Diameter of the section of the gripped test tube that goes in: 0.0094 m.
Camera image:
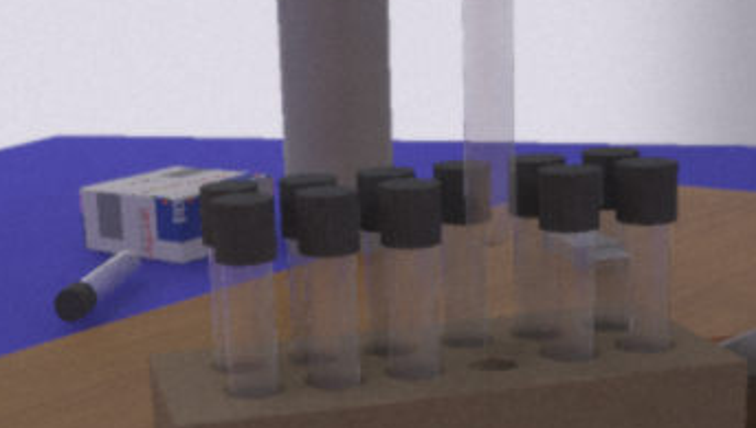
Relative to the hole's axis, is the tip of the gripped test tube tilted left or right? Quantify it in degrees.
0.0°
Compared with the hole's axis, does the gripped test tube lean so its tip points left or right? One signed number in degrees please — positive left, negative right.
0.0
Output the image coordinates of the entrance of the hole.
(492, 361)
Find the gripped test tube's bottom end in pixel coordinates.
(490, 245)
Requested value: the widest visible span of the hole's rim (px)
51 px
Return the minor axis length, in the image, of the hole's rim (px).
16 px
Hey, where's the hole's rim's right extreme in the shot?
(518, 361)
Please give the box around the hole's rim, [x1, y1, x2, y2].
[467, 354, 518, 369]
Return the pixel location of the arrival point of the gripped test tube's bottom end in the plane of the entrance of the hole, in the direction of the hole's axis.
(492, 361)
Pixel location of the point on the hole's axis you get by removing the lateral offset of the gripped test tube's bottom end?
(491, 245)
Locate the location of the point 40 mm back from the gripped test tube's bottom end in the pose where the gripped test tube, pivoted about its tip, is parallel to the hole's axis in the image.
(487, 36)
